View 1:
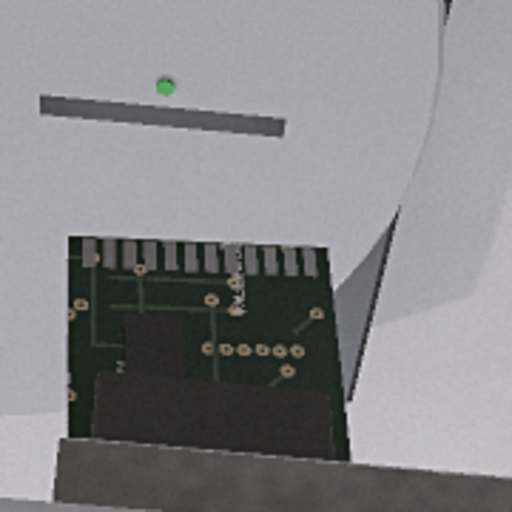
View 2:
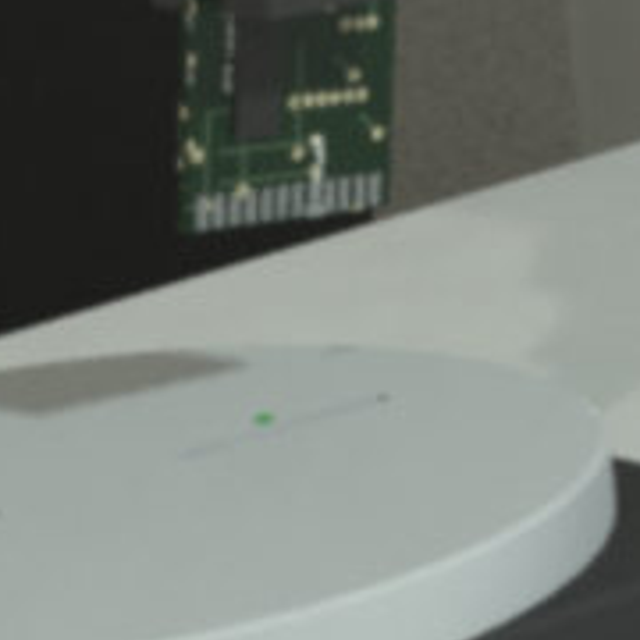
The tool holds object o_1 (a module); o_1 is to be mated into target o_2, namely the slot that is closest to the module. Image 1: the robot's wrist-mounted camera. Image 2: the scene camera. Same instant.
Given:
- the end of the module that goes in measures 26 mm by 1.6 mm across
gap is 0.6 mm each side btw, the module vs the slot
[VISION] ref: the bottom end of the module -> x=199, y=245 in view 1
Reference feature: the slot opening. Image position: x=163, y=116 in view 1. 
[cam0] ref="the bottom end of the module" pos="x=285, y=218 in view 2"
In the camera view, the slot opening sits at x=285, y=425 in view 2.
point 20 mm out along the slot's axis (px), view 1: x=153, y=242
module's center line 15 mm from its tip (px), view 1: x=205, y=369
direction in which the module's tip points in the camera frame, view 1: [-0.07, -0.84, 0.53]
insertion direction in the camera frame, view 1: [-0.01, -0.76, 0.65]
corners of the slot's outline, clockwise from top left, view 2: x=172, y=455, x=379, y=394, x=393, y=397, x=186, y=459
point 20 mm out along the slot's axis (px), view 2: x=263, y=247
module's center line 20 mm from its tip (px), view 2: x=290, y=38
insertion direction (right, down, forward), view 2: [0.09, 0.98, 0.20]
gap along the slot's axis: 22.0 mm
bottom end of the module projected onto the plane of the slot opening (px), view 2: x=309, y=413
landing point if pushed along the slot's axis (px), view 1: x=205, y=105
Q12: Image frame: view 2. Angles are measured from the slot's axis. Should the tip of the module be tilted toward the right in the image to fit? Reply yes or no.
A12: yes
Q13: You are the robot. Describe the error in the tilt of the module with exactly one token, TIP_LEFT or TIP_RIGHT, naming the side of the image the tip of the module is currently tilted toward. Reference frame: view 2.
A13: TIP_LEFT
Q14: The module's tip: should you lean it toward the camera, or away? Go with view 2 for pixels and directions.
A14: toward
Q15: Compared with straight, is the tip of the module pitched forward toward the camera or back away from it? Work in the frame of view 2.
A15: The tip is pitched back away from the camera.
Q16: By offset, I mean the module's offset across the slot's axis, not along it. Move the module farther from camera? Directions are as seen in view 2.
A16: No
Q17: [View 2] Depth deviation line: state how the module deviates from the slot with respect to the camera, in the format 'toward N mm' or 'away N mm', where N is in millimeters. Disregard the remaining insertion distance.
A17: away 4.2 mm
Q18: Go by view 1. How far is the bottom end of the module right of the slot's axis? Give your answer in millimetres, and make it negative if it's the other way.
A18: 4.6
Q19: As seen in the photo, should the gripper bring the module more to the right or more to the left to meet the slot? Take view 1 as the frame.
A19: It should bring it more to the left.
